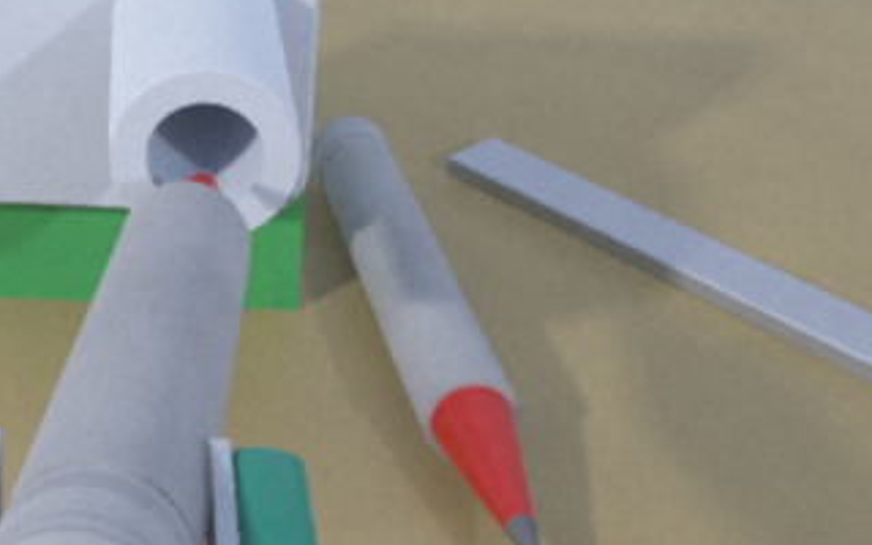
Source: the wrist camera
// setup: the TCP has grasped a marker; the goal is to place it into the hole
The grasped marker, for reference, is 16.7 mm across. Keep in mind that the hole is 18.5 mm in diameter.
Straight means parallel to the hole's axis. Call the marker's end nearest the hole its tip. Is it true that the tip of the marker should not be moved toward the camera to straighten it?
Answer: No

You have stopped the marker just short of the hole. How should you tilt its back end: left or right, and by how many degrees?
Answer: Right, 6°

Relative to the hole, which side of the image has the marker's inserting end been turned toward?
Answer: Right
